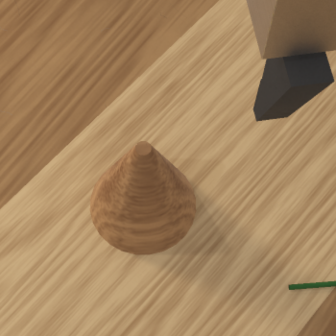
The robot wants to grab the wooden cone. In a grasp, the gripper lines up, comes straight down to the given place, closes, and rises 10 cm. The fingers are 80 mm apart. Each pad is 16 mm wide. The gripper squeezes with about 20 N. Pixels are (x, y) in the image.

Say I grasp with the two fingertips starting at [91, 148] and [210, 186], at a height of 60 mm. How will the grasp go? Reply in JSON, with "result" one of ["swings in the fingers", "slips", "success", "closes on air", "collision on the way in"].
{"result": "success"}
